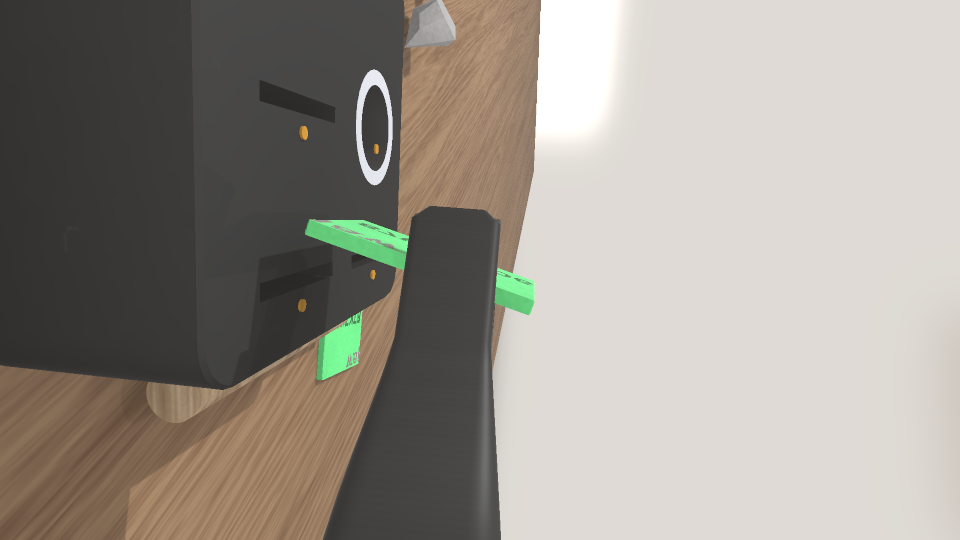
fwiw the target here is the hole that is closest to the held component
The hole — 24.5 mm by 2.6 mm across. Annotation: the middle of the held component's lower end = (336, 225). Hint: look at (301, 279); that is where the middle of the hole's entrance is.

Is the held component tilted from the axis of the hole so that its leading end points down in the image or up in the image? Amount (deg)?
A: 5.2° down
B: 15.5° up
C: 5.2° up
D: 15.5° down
B

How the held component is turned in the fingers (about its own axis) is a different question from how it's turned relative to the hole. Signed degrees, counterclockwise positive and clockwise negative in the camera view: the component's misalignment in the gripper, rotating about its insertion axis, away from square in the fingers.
26.9°

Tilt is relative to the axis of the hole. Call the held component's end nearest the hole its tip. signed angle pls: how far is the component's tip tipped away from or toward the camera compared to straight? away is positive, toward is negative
-4.1°

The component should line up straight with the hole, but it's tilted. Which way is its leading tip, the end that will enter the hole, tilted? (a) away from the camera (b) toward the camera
b

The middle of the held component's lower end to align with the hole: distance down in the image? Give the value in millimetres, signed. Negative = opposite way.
8.7

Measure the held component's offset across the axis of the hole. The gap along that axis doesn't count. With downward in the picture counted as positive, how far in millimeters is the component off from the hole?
-8.7 mm

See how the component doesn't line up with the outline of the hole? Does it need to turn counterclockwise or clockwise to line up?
counterclockwise

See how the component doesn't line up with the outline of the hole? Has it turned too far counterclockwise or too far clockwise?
clockwise

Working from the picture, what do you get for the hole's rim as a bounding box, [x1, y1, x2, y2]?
[260, 261, 332, 302]

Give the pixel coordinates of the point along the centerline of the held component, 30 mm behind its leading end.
(520, 291)

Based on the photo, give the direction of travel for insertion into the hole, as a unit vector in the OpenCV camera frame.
[-0.99, -0.07, 0.14]

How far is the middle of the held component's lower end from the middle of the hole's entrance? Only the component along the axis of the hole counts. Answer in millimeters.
5.0 mm

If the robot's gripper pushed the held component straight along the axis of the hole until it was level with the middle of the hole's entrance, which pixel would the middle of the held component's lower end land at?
(305, 223)

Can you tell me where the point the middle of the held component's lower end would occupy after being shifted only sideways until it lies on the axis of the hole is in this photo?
(332, 281)

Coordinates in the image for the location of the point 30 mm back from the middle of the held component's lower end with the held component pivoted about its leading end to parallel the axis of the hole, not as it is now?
(531, 238)
